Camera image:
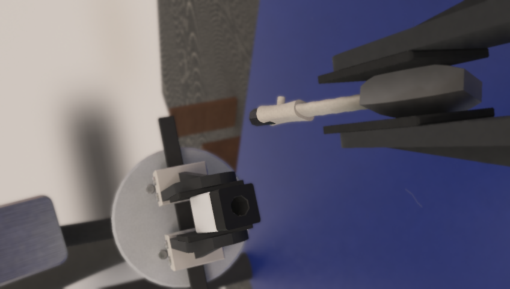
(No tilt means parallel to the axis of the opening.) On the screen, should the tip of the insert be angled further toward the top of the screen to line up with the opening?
No
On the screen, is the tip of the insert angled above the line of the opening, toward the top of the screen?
Yes
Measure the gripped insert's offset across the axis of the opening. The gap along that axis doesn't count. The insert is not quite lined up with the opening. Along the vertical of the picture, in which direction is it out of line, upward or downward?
Upward
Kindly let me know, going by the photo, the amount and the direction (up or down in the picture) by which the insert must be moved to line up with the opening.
Down, 25.9 mm
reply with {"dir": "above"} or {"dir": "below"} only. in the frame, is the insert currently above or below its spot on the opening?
{"dir": "above"}
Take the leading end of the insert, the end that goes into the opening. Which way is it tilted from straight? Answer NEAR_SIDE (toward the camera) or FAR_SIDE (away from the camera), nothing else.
NEAR_SIDE
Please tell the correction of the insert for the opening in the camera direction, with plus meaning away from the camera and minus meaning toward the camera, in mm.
-15.2 mm
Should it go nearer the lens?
Yes
